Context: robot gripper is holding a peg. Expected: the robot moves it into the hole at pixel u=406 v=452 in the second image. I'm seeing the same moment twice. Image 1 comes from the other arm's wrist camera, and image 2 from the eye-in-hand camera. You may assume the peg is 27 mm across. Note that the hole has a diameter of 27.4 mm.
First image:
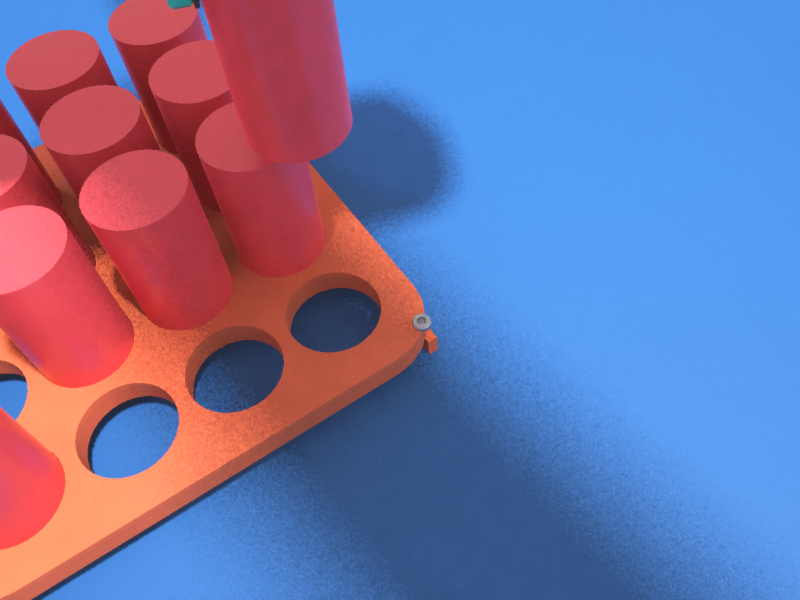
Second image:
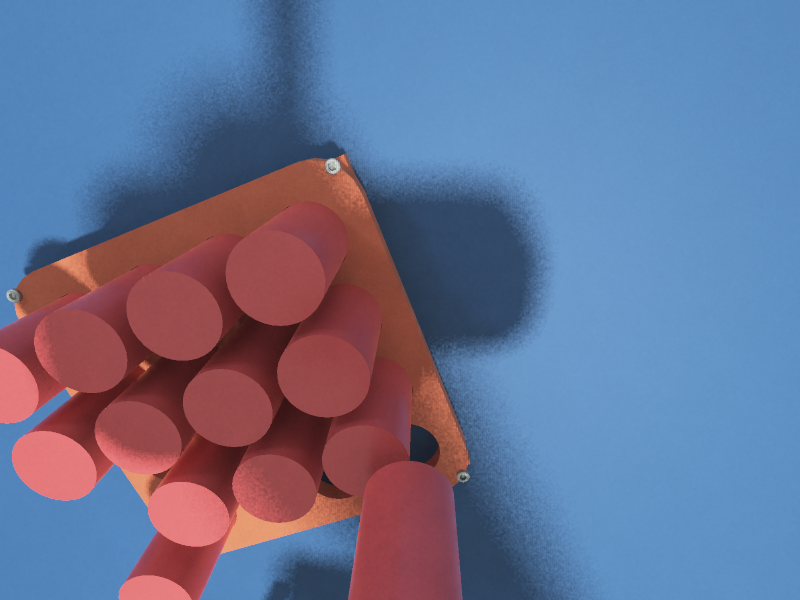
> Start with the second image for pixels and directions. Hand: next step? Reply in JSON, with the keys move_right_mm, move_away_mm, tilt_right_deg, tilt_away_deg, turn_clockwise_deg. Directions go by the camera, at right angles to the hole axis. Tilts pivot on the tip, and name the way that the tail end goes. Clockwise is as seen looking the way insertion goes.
{"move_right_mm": -1.5, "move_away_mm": 22.1, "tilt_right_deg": 0, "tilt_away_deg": 0, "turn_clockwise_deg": 0}
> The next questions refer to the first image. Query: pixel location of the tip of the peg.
[298, 123]
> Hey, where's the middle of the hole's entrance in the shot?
[333, 311]
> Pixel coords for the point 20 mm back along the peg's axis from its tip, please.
[282, 56]
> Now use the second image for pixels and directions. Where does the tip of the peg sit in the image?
[409, 497]
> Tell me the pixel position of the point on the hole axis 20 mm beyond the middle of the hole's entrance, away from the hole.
[405, 486]
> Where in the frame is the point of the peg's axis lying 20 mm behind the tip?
[407, 552]
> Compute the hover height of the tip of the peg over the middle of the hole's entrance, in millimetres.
51 mm
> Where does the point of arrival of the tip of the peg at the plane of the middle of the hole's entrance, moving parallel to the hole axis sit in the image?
[412, 405]
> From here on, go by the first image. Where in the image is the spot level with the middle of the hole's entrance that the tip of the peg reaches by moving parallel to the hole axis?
[328, 250]
